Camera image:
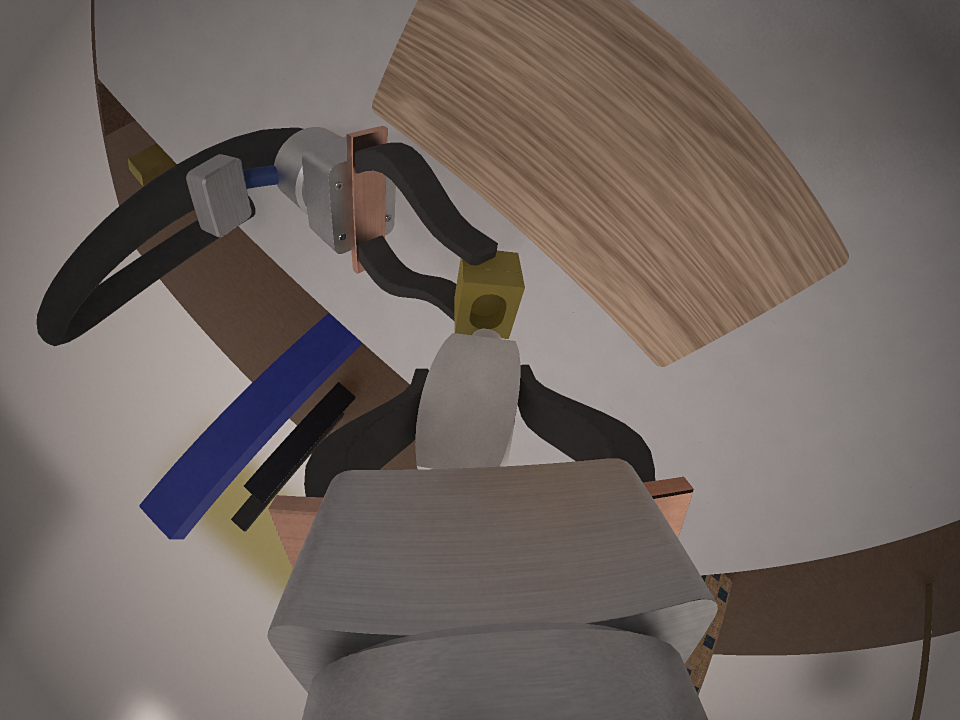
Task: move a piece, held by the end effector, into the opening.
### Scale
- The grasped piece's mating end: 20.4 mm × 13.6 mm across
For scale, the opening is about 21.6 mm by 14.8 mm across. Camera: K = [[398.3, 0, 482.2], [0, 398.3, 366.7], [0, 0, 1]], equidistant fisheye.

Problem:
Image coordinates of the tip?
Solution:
(486, 343)
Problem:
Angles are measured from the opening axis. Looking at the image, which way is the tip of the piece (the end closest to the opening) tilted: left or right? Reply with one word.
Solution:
right
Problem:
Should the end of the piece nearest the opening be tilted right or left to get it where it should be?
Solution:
left
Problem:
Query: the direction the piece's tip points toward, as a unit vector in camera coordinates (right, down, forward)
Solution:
[0.16, -0.78, 0.60]
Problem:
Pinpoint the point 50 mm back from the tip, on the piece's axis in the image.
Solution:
(465, 444)
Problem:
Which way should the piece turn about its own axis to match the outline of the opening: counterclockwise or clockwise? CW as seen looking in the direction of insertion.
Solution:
Clockwise
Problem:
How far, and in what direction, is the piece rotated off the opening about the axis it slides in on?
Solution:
9 degrees counterclockwise
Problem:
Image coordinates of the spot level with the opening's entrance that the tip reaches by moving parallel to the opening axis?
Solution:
(486, 333)
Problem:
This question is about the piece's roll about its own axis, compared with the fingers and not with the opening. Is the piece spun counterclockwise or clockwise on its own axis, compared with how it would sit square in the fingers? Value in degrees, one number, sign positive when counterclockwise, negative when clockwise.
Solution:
0
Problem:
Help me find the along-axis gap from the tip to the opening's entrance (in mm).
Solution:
5.8 mm
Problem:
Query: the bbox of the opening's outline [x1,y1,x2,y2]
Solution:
[469, 294, 506, 329]
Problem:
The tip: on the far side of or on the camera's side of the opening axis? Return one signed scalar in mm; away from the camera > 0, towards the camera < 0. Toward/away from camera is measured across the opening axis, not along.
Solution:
13.5
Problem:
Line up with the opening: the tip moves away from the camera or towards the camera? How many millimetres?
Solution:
Towards, 13.5 mm
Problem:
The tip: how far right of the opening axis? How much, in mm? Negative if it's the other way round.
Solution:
-1.6
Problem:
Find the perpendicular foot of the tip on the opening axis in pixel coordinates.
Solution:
(488, 322)
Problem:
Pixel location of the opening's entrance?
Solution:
(487, 312)
